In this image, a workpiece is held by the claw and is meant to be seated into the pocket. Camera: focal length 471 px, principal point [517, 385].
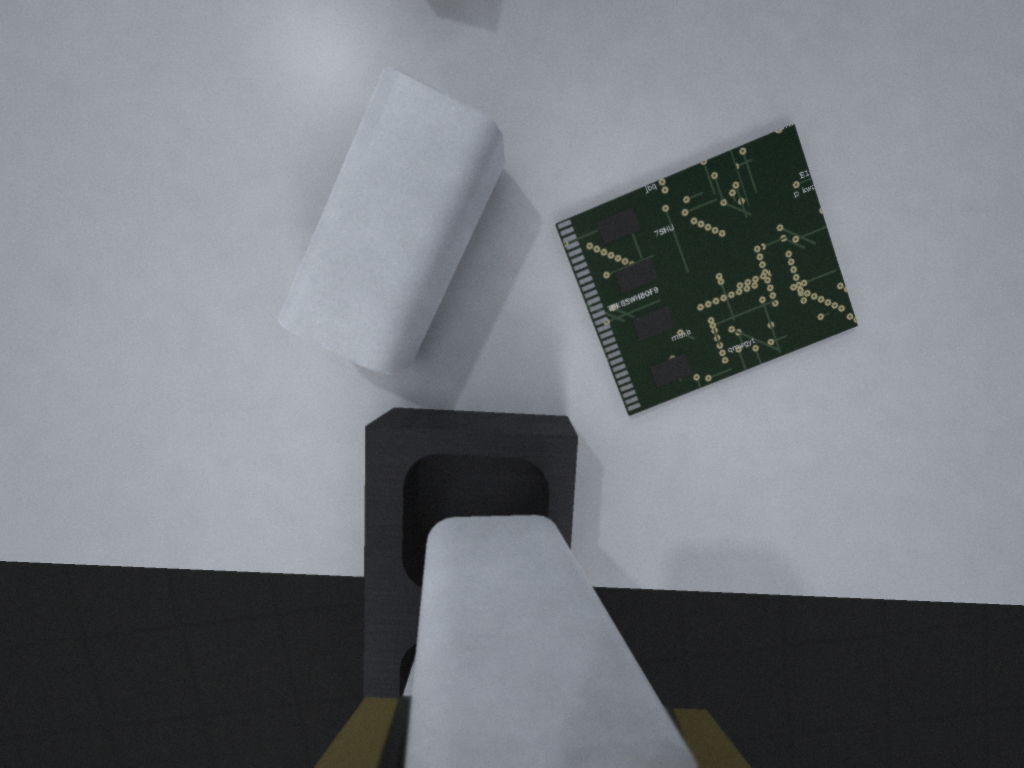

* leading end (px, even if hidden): [493, 578]
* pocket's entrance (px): [474, 526]
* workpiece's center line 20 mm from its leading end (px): [504, 634]
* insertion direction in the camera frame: [0.00, -0.13, 0.99]
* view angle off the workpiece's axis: 28°
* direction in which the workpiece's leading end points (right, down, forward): [-0.15, -0.09, 0.98]
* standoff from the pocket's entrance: 11 mm
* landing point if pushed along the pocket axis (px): [495, 554]
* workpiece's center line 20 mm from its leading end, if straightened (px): [486, 638]

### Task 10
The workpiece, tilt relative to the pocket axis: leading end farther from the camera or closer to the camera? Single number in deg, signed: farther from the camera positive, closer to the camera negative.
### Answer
+3

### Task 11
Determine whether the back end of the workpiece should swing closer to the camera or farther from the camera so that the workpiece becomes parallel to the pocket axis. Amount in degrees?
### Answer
3° farther

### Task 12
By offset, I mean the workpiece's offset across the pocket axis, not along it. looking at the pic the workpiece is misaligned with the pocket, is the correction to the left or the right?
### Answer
to the left

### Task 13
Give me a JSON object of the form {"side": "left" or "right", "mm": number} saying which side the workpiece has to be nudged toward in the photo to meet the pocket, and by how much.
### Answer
{"side": "left", "mm": 6}

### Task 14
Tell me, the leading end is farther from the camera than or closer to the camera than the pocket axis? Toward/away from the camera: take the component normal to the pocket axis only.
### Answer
farther

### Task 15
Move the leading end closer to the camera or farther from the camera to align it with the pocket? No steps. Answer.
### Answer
closer
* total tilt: 9°
